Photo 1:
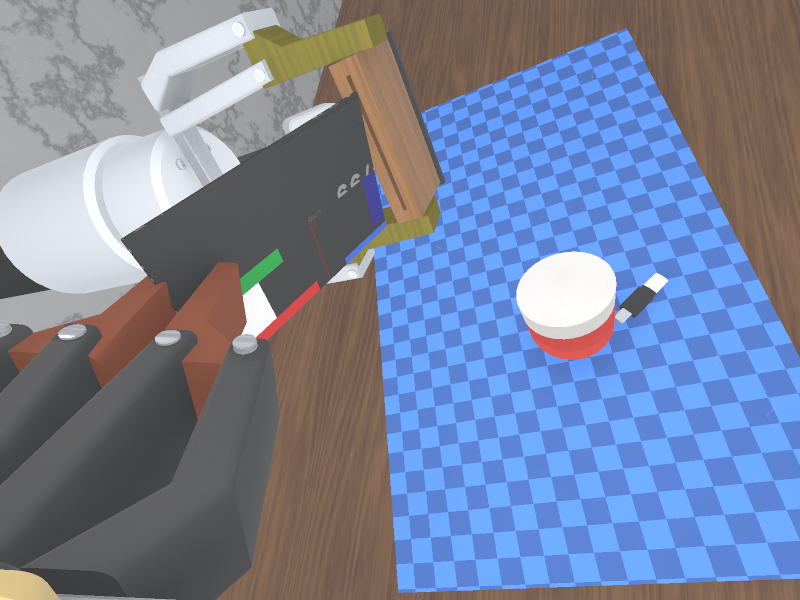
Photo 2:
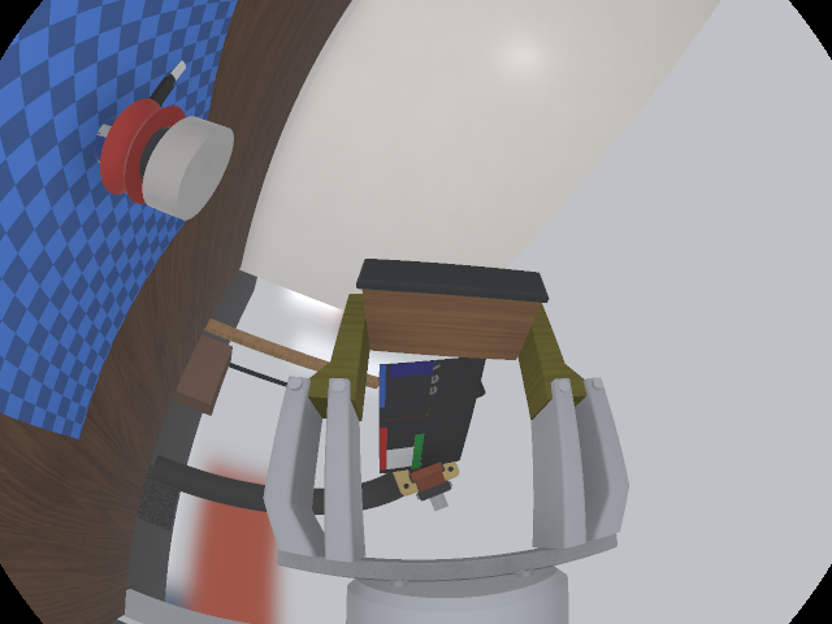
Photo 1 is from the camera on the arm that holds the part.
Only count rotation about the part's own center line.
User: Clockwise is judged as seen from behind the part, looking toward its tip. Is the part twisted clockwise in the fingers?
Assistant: No
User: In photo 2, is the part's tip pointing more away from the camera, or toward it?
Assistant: Toward
